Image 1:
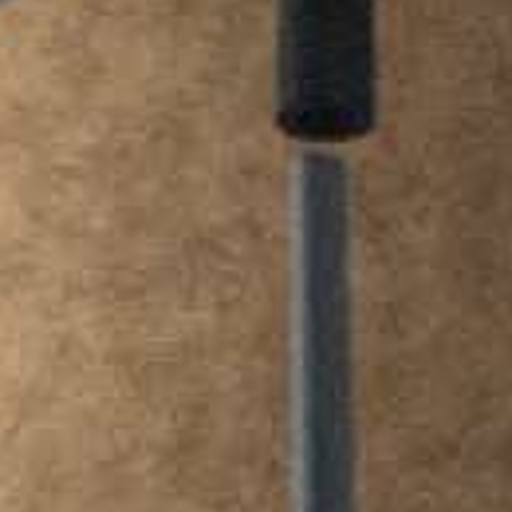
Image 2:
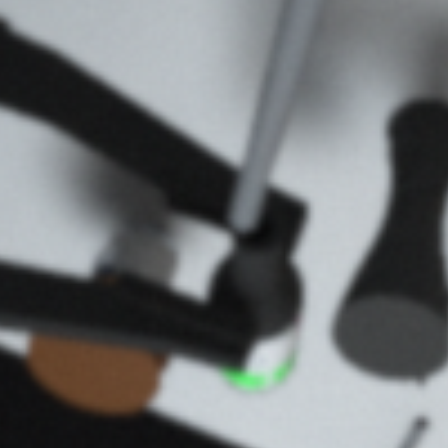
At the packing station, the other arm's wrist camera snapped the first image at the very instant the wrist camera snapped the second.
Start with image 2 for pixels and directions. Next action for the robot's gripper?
Tilt the held tube's rear end 6° left, pivoting on its tip. Shift the held tube 3.0 mm right. Then guide it straight in.
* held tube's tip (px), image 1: [318, 161]
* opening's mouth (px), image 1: [325, 121]
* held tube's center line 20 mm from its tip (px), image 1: [322, 344]
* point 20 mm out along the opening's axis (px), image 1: [326, 288]
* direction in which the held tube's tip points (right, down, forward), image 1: [-0.02, -0.94, 0.35]
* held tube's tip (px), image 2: [243, 216]
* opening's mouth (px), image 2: [256, 228]
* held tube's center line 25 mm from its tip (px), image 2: [255, 174]
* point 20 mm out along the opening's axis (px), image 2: [257, 194]
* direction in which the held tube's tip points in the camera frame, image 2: [-0.19, 0.40, 0.90]
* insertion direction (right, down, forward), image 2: [-0.09, 0.43, 0.90]
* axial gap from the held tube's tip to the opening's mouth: 6.3 mm
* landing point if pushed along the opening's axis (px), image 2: [243, 226]
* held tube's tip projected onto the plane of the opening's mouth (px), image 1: [318, 111]
